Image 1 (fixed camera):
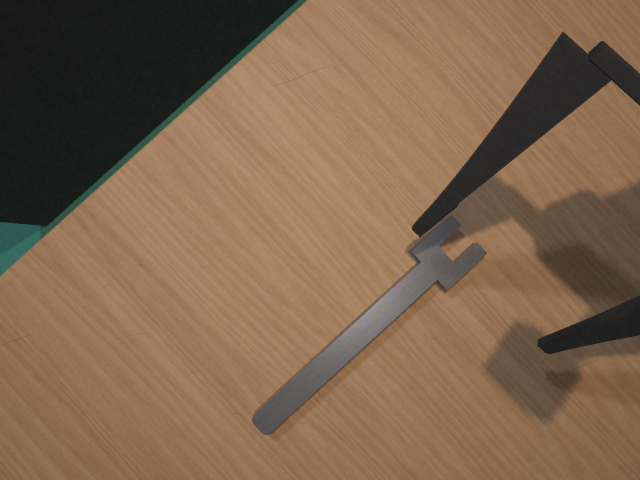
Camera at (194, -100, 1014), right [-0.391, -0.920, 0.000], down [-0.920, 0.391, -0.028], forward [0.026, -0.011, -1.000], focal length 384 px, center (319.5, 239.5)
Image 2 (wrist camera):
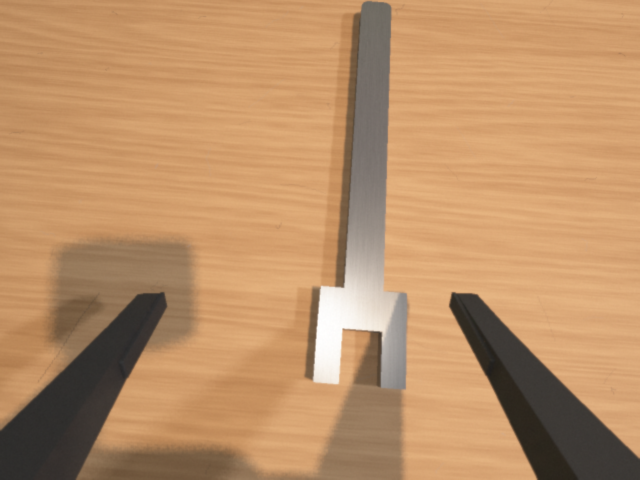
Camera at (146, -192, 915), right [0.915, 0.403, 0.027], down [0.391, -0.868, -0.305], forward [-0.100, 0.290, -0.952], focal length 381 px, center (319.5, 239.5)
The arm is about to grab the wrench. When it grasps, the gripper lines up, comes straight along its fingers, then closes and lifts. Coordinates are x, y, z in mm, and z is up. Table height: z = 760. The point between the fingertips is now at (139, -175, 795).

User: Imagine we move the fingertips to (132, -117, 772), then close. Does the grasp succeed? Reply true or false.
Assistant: false

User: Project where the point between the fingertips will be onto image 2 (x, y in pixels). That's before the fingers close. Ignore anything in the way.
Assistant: (352, 174)

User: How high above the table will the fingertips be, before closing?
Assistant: 12 mm

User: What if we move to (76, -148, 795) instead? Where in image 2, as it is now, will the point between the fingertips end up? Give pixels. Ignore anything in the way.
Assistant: (179, 155)

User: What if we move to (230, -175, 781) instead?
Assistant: (567, 420)

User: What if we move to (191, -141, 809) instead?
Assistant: (521, 258)

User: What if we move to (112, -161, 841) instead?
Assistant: (221, 157)
